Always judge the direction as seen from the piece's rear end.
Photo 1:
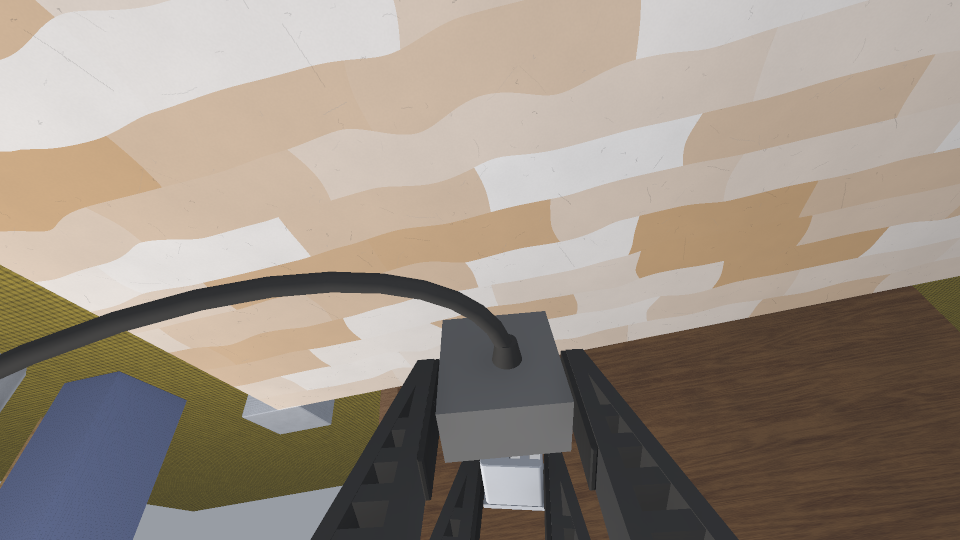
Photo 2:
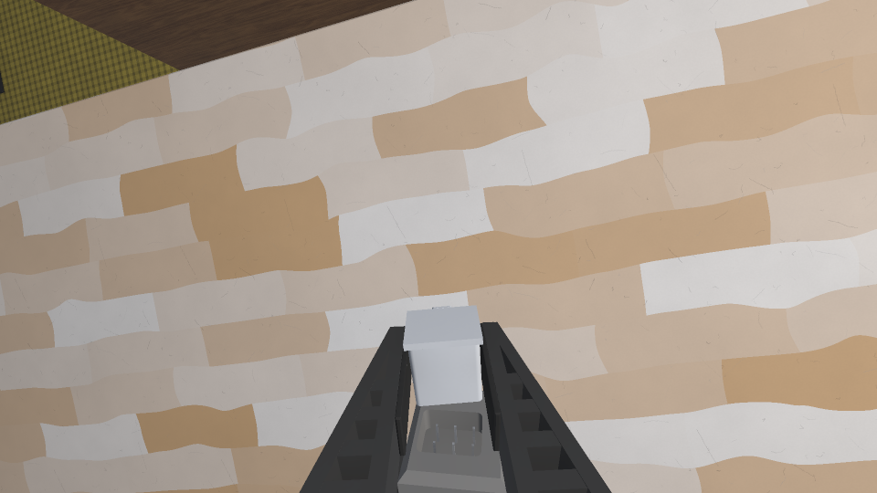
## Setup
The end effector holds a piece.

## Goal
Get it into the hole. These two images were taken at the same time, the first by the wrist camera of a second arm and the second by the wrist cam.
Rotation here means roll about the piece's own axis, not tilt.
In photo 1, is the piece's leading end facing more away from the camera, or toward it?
toward
